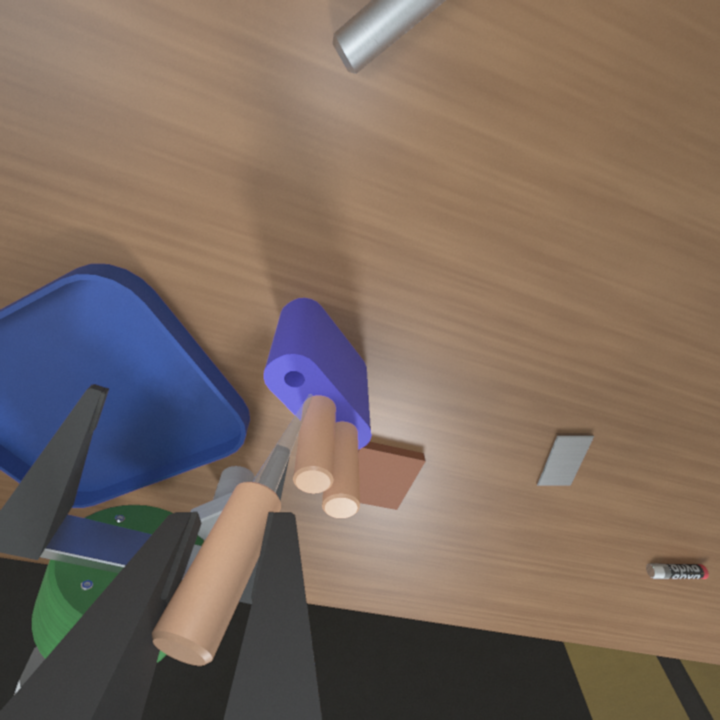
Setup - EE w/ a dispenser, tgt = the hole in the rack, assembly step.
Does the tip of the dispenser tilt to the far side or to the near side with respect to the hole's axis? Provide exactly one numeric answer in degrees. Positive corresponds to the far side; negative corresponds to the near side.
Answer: -5.2

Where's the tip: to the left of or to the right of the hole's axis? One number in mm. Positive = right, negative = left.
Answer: 6.9

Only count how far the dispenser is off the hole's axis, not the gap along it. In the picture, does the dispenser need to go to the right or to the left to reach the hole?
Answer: It needs to go to the left.

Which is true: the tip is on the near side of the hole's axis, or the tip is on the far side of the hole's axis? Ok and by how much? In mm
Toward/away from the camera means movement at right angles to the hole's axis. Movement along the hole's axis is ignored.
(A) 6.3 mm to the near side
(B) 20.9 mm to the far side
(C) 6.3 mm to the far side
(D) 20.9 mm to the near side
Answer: A

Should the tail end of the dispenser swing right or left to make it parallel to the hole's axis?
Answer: Right

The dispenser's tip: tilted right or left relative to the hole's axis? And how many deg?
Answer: 14.4 degrees right
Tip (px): (310, 395)
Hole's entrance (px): (294, 379)
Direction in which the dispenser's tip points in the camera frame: [0.24, -0.59, 0.77]
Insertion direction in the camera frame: [-0.02, -0.57, 0.82]
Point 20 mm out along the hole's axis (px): (288, 412)
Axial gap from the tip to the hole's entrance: 16.5 mm
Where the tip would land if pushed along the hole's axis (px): (313, 368)
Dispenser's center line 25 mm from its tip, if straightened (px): (304, 446)
